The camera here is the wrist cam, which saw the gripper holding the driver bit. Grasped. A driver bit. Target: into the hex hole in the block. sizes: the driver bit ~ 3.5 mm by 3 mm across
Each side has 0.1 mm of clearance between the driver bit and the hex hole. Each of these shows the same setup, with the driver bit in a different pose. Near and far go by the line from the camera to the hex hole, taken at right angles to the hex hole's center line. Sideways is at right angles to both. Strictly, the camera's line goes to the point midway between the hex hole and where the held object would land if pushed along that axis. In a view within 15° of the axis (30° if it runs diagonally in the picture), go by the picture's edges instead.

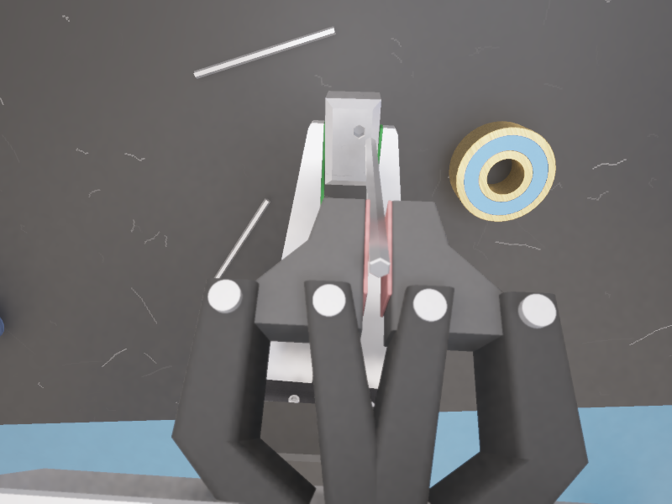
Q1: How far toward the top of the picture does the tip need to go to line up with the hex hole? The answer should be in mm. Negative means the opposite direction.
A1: 1

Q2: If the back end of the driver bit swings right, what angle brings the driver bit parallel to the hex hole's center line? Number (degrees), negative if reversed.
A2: 0.0

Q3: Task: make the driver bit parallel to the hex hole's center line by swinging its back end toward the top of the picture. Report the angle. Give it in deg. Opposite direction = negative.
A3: 0.0

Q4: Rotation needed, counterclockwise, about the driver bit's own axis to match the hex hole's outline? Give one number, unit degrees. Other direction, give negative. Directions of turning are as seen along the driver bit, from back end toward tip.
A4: 0.0

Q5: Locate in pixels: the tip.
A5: [370, 142]

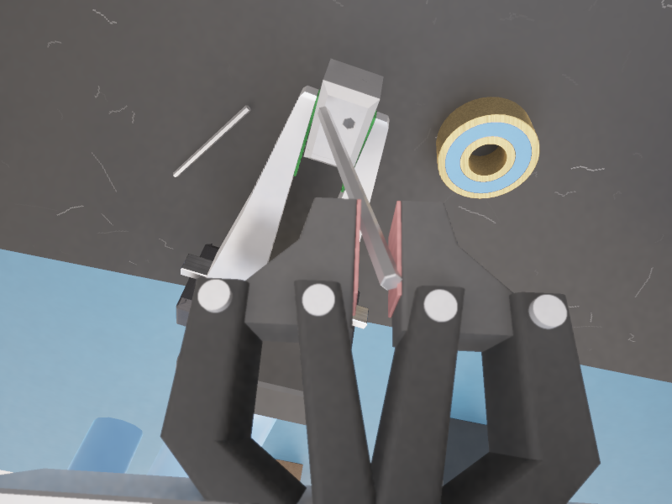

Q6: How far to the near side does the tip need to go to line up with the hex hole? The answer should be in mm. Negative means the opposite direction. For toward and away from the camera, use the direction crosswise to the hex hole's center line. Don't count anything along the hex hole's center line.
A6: -4

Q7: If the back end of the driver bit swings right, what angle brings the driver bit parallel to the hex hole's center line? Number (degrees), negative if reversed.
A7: -15.8

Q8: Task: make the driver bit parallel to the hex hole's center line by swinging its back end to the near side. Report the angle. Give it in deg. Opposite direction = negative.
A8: -13.4

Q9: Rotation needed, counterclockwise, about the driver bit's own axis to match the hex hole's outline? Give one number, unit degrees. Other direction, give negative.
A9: 3.7

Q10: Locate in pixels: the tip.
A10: [323, 111]

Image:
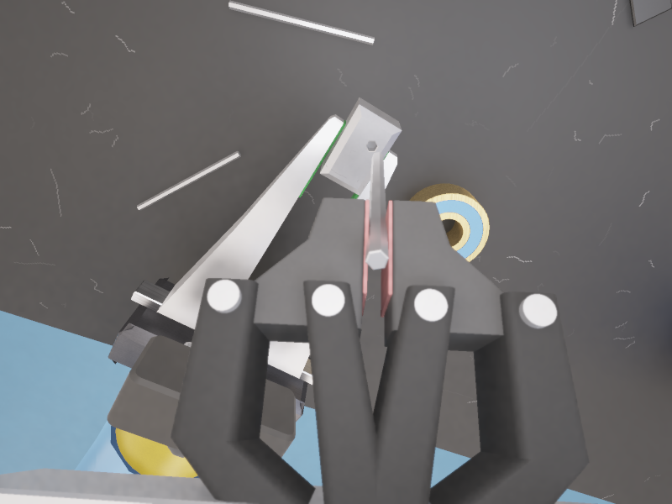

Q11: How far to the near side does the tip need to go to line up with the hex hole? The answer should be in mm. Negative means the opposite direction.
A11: -2

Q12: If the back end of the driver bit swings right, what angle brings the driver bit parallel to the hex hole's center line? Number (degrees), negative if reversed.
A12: 1.6

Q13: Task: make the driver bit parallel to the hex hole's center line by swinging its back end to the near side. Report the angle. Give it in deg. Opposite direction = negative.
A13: -4.9

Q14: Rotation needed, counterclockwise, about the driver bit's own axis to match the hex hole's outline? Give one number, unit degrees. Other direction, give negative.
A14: -13.3

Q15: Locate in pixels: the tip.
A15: [377, 157]

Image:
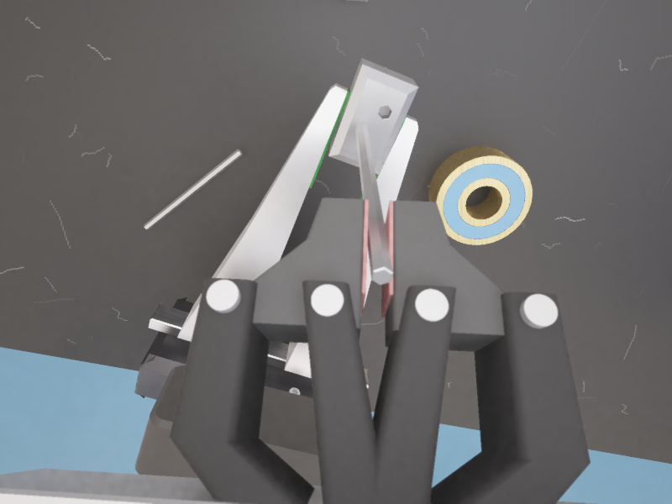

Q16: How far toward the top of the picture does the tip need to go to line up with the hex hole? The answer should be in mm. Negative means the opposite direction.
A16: 4

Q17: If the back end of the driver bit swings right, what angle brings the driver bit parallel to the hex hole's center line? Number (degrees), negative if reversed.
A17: -1.7

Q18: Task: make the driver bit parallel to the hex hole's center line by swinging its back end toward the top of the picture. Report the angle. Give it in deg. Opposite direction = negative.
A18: 3.1

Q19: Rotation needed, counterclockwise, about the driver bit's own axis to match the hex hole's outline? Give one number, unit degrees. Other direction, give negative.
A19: -12.2

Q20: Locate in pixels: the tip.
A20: [361, 127]

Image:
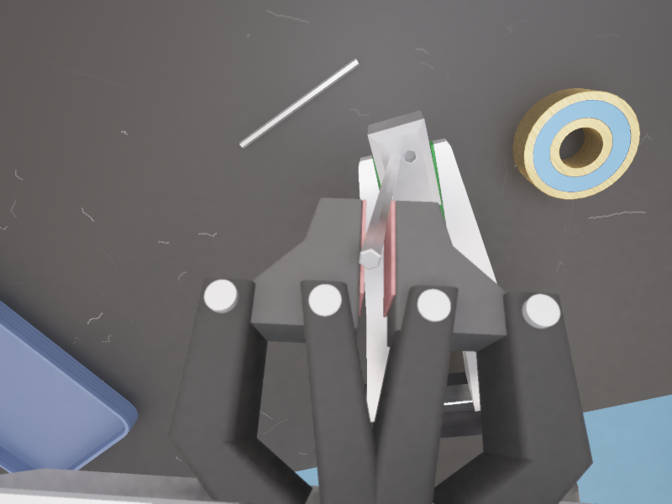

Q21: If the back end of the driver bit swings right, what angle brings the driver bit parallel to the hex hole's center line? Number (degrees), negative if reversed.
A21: 4.5

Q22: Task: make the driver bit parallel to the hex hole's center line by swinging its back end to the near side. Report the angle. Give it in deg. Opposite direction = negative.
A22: -4.7

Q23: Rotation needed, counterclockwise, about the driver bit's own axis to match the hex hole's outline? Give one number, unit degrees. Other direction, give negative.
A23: 22.0

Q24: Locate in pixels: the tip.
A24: [395, 157]

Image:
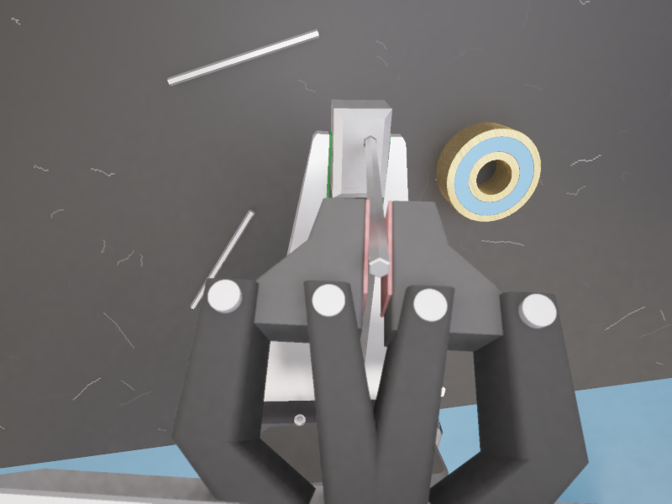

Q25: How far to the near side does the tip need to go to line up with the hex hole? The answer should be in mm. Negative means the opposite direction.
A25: 0

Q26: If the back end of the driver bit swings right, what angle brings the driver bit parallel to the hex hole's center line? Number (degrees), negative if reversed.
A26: 6.0

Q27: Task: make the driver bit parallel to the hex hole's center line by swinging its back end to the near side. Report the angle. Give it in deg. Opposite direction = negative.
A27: -3.8

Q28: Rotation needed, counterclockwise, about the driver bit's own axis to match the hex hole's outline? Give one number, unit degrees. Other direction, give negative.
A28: -4.4

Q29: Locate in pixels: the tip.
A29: [370, 142]

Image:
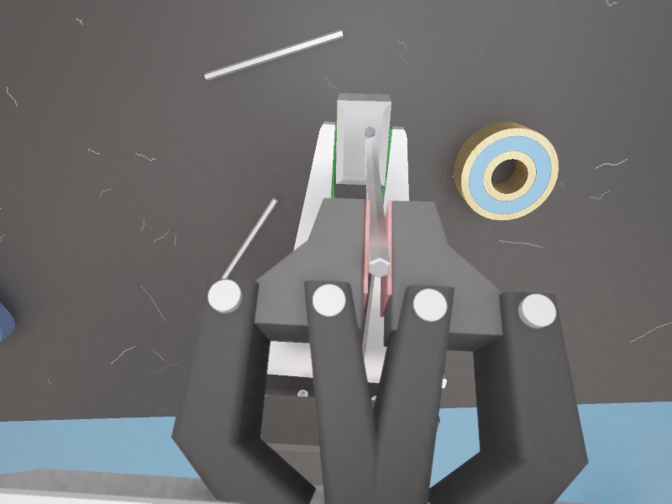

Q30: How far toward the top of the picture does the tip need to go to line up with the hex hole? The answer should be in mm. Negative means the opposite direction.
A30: 0

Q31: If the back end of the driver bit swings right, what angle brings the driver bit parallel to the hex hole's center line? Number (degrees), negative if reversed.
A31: 0.0

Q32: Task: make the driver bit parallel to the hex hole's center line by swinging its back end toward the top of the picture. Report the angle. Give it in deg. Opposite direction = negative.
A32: 0.0

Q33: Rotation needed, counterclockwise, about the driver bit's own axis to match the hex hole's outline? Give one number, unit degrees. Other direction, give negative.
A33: 0.0

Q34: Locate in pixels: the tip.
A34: [370, 142]

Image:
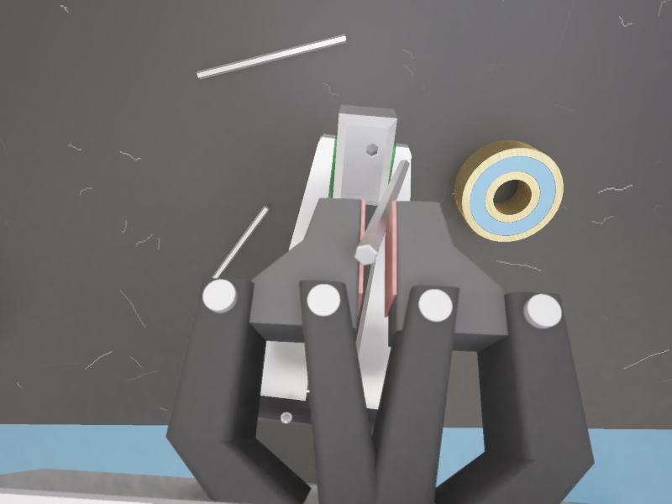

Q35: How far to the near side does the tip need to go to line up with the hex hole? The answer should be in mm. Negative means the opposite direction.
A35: 6

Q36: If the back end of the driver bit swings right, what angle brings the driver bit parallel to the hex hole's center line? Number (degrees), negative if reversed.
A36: 8.4

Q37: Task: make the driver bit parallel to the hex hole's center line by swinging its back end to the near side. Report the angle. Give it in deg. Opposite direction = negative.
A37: -9.1

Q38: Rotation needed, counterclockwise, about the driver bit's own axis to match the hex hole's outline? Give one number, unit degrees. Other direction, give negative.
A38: 8.4

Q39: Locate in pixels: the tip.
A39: [404, 164]
